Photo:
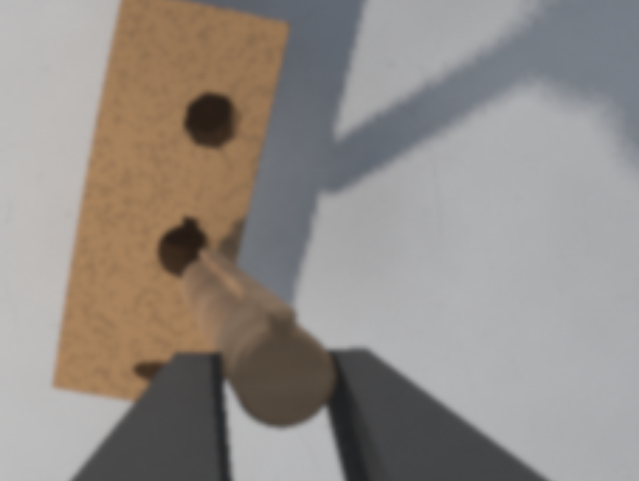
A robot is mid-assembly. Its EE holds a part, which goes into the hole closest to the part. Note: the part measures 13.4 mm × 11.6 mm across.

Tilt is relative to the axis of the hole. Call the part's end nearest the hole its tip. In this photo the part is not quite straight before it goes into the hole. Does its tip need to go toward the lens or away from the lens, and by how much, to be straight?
Toward the lens, 11°

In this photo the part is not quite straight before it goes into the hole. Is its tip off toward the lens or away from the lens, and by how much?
Away from the lens, 11°

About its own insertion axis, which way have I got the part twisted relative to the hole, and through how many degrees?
Counterclockwise, through 12 degrees.

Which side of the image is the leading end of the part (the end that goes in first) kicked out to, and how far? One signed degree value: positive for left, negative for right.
4°

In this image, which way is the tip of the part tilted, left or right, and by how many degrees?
Left, 4 degrees

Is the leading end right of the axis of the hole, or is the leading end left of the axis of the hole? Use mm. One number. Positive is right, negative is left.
3.8

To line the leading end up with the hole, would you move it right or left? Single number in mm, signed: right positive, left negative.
-3.8

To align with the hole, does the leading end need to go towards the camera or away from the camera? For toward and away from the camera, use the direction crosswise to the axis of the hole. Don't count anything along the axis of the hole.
towards
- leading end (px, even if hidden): (208, 284)
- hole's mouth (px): (184, 251)
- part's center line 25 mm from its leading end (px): (220, 300)
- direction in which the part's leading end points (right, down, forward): [-0.18, -0.08, 0.98]
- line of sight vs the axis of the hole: 16°
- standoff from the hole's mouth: 13.2 mm
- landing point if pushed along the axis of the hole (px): (204, 267)
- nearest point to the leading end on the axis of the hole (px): (186, 268)
